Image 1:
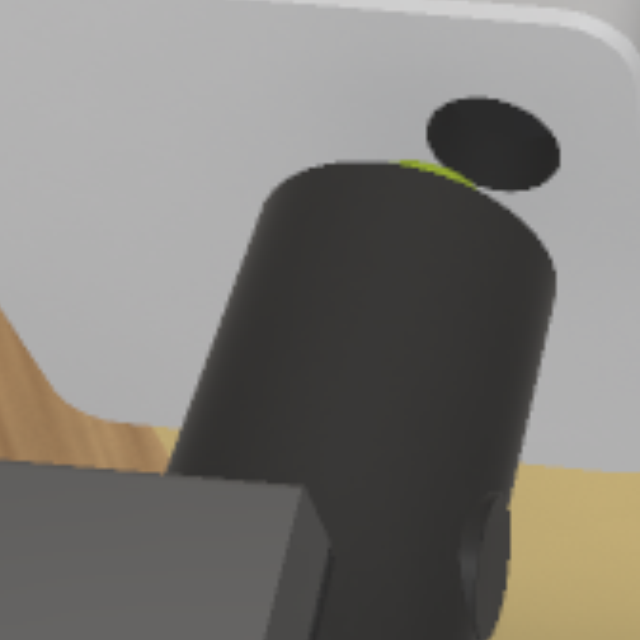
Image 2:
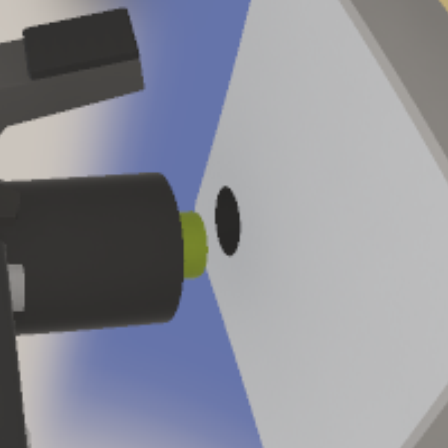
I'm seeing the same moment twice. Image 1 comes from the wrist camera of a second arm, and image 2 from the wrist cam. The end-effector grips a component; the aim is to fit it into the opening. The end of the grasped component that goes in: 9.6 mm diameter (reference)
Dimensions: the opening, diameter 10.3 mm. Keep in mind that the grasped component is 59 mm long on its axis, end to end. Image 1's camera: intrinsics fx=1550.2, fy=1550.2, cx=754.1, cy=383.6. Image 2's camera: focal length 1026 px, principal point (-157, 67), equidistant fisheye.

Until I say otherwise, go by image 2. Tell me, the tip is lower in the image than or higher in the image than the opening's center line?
Lower
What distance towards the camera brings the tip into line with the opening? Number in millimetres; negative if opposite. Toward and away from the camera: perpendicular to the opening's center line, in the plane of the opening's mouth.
-2.5
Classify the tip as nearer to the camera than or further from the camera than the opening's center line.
Nearer
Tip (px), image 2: (196, 244)
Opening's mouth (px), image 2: (227, 221)
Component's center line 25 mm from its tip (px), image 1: (341, 495)
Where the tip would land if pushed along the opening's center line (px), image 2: (235, 240)
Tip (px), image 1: (426, 202)
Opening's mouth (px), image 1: (493, 146)
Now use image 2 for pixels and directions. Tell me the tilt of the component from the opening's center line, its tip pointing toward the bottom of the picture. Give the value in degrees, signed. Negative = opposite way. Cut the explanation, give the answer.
1
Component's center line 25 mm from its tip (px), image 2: (26, 257)
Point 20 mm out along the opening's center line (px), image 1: (433, 360)
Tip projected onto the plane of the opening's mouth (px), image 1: (444, 143)
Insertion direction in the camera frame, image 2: [1.00, -0.05, 0.00]
